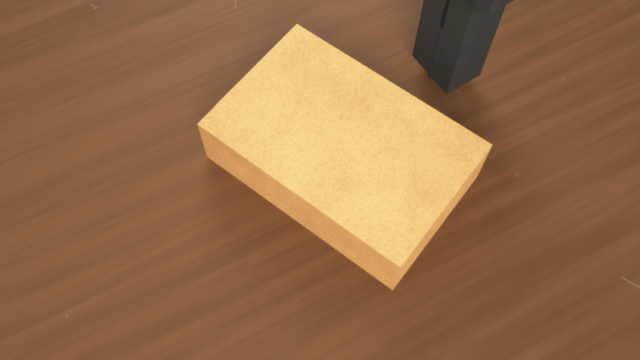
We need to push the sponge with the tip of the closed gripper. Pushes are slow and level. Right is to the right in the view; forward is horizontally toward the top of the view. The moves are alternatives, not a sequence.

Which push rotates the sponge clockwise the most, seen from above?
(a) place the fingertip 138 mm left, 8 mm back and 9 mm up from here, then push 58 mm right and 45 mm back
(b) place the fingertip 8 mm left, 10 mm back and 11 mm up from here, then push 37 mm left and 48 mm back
(b)
